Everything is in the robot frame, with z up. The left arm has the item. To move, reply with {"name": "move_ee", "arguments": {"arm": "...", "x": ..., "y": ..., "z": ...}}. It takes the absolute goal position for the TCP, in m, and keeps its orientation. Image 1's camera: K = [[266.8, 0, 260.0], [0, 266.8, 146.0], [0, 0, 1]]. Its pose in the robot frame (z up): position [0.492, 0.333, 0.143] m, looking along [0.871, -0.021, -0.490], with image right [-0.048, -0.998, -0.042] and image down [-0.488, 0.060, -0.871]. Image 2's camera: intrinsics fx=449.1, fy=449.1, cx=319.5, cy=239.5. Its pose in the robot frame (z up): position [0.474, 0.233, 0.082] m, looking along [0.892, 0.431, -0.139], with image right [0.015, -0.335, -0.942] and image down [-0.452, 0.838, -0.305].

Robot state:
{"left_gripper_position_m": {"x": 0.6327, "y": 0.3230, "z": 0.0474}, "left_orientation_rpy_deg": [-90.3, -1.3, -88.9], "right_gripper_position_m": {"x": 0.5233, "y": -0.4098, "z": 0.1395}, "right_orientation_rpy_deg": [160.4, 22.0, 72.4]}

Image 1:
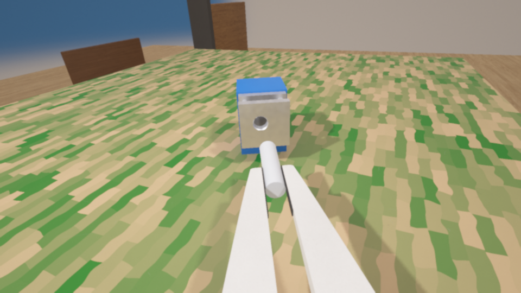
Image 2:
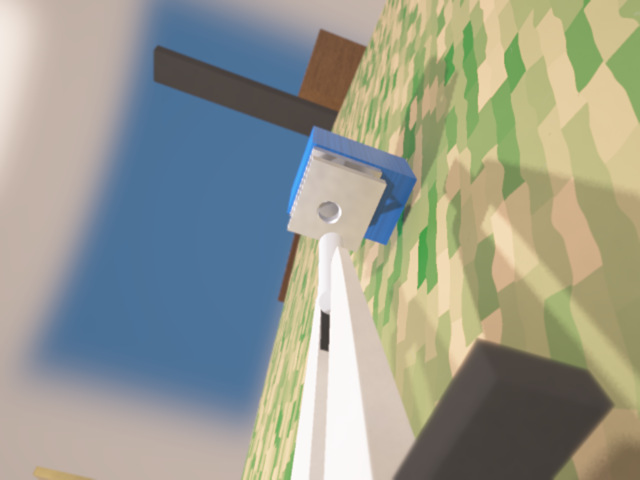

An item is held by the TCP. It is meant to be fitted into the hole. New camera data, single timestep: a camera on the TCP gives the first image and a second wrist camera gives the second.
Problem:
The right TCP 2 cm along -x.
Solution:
{"name": "move_ee", "arguments": {"arm": "right", "x": 0.5033, "y": -0.4098, "z": 0.1395}}

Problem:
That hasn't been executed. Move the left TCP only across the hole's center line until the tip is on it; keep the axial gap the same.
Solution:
{"name": "move_ee", "arguments": {"arm": "left", "x": 0.6327, "y": 0.3253, "z": 0.0479}}

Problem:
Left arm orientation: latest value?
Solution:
[-90.3, -1.3, -88.9]
